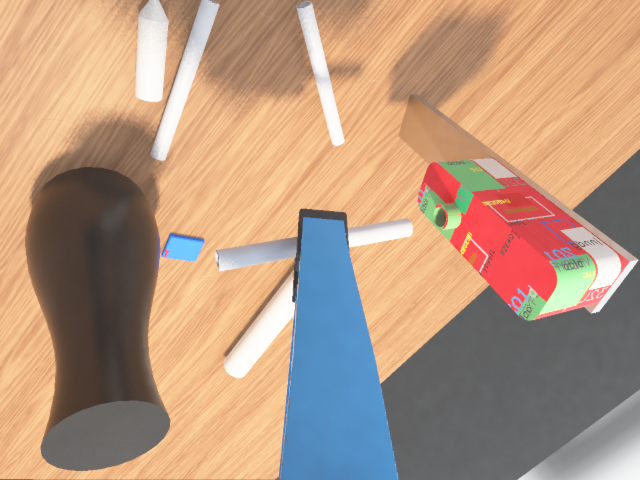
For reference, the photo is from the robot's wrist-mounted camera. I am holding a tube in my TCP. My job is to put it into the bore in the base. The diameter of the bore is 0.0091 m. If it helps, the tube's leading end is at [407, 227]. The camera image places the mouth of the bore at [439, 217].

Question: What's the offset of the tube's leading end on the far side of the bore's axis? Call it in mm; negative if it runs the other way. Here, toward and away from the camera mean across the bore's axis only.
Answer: -2.8
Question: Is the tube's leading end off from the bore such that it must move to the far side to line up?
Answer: yes
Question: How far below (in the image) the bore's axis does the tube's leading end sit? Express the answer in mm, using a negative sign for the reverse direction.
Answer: 2.6
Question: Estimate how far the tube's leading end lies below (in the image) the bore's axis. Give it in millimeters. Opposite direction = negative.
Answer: 2.6
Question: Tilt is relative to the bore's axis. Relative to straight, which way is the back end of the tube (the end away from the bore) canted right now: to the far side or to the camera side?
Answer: Far side
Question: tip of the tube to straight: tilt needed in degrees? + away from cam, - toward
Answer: +1.8°
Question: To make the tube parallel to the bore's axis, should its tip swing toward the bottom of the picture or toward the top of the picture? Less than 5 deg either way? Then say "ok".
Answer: ok
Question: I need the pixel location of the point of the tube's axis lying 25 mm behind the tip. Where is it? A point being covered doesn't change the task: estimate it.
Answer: [356, 236]
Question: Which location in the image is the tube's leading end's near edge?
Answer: [412, 226]
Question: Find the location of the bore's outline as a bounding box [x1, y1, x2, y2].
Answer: [433, 207, 445, 227]
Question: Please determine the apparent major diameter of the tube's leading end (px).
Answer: 18 px
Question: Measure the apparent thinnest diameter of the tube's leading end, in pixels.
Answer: 10 px
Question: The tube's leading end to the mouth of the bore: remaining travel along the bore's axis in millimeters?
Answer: 19.9 mm
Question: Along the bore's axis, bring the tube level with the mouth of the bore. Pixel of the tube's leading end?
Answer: [444, 222]
